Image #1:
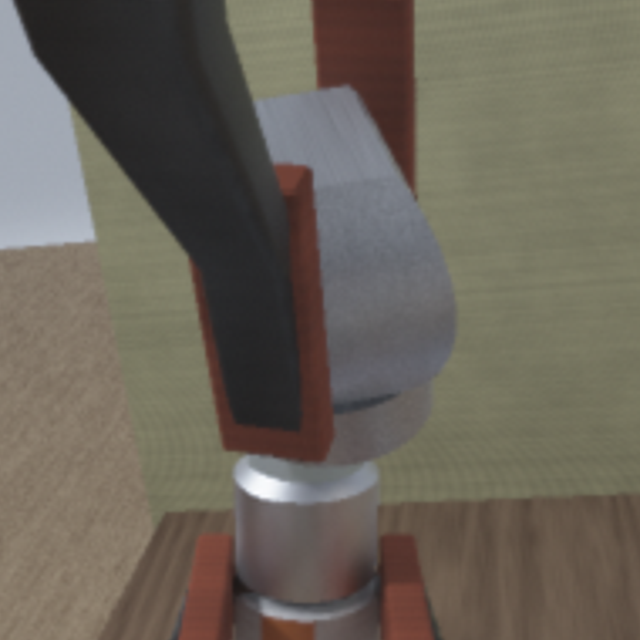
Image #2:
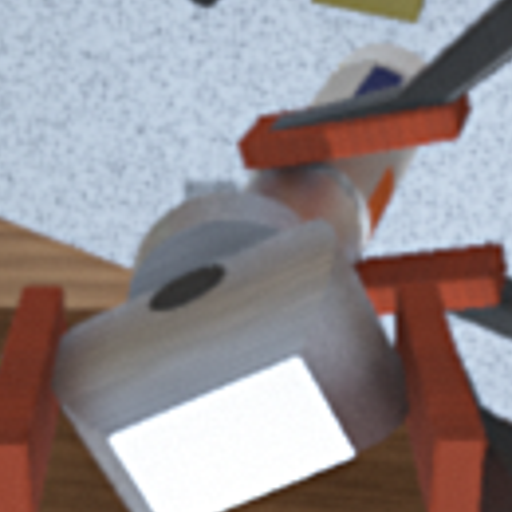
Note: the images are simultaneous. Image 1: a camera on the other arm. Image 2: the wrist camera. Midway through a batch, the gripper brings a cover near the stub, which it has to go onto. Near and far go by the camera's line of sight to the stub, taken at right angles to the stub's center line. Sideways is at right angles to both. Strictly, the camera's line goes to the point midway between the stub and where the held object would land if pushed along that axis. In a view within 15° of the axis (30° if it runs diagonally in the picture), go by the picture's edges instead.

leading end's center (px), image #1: (332, 400)
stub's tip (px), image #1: (306, 458)
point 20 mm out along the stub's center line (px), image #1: (305, 322)
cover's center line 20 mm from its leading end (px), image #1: (322, 280)
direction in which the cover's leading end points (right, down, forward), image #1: [0.08, 0.74, 0.67]
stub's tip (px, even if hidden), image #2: (265, 276)
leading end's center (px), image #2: (230, 280)
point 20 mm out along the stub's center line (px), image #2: (219, 344)
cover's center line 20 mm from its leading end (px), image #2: (230, 354)
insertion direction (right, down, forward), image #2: [0.33, -0.41, 0.85]
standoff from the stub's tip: 8.2 mm
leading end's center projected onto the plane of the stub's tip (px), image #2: (248, 254)
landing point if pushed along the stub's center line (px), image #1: (332, 453)
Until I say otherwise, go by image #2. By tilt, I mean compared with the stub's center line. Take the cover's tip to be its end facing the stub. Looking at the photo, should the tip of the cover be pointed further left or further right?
It should be pointed further right.
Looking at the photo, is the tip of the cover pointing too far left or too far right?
It's pointing too far left.
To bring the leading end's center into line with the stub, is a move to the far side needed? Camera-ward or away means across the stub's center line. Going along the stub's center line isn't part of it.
yes
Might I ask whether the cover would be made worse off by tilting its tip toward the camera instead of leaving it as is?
No
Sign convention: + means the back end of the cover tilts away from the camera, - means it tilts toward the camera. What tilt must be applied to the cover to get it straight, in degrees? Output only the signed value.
+11
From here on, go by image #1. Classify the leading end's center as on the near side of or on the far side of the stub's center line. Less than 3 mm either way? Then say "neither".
neither
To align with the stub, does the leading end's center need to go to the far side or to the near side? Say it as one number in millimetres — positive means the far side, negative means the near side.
-1.6
